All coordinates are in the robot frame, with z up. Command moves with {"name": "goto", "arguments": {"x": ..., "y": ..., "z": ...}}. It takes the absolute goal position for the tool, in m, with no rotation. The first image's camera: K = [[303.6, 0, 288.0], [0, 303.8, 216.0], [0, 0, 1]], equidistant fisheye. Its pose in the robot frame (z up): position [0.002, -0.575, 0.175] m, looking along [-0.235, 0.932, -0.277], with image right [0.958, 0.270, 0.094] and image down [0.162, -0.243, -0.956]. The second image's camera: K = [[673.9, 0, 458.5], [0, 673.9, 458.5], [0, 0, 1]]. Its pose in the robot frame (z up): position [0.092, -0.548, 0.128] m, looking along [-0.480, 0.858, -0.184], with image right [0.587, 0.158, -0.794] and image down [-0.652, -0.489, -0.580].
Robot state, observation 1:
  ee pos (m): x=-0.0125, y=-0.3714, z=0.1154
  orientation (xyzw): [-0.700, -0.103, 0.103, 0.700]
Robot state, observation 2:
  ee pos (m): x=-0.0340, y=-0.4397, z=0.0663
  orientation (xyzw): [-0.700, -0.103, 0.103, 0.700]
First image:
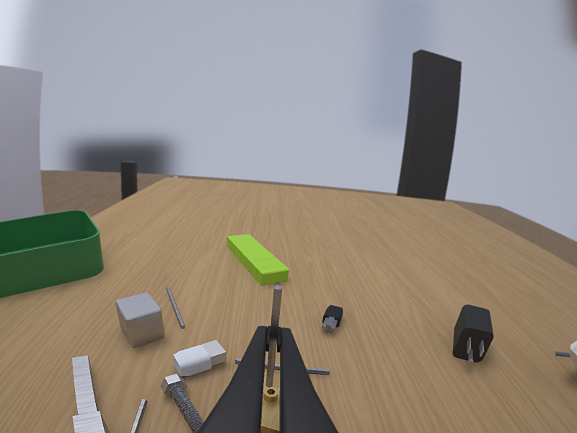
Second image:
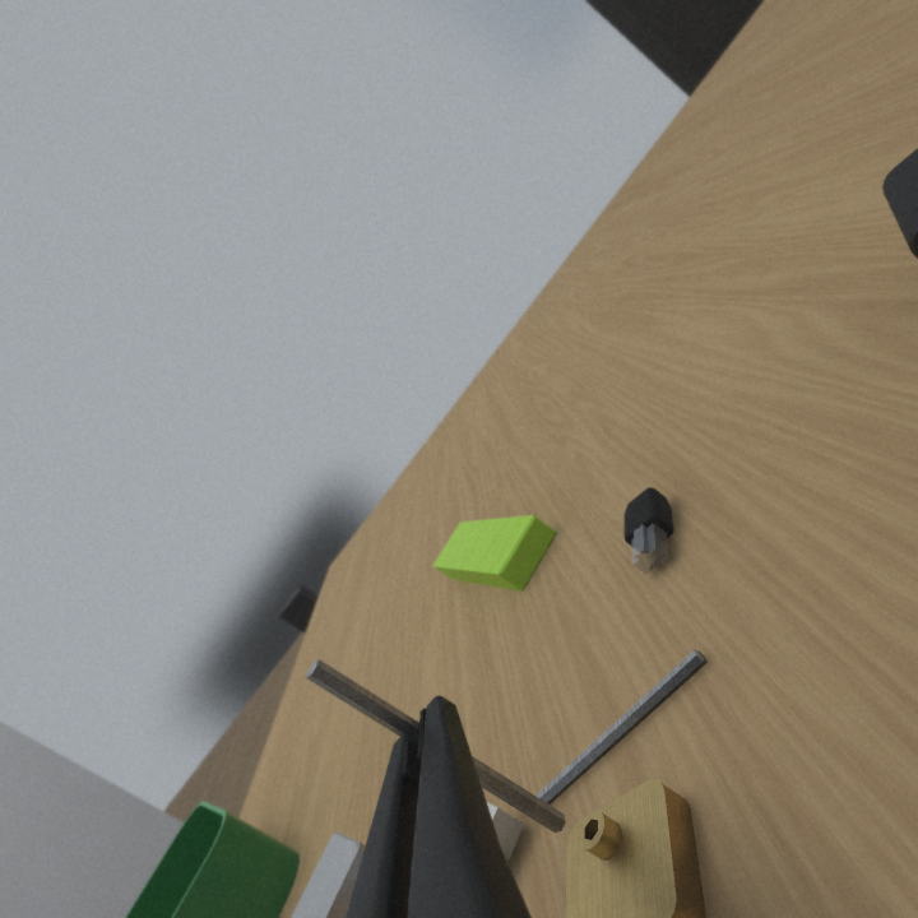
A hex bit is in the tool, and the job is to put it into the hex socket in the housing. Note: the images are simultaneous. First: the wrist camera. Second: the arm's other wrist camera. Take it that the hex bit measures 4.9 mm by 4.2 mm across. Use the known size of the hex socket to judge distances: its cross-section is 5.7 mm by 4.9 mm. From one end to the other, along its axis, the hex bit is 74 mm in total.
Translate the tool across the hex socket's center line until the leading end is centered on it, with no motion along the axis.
{"name": "goto", "arguments": {"x": -0.0332, "y": -0.4368, "z": 0.0663}}
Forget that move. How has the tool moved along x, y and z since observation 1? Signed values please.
x=-0.0215, y=-0.0683, z=-0.0491
